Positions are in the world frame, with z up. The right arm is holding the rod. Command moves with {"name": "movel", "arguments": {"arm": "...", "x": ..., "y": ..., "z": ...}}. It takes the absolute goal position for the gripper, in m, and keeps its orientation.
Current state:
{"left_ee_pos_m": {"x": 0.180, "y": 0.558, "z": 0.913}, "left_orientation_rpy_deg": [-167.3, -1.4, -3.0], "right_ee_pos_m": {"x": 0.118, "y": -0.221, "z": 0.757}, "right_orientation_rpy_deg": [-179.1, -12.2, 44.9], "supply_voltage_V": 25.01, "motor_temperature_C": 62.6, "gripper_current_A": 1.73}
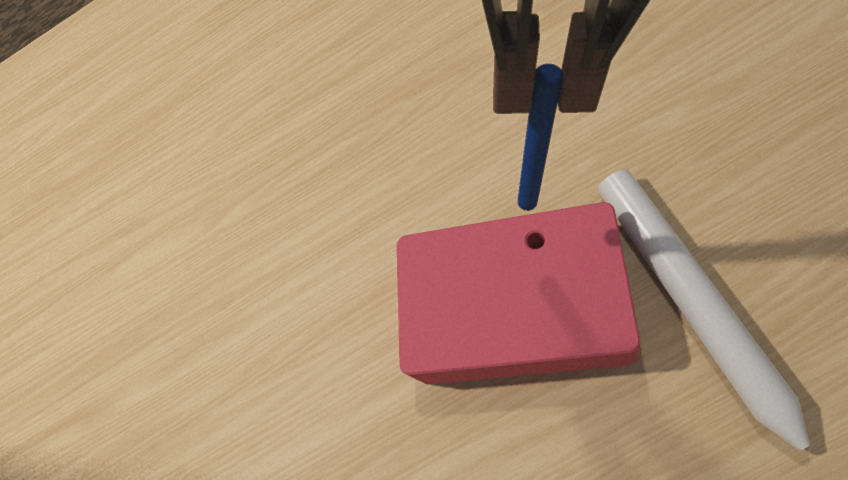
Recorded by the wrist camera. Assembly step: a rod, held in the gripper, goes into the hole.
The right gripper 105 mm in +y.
{"name": "movel", "arguments": {"arm": "right", "x": 0.118, "y": -0.116, "z": 0.757}}

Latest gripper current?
1.73 A
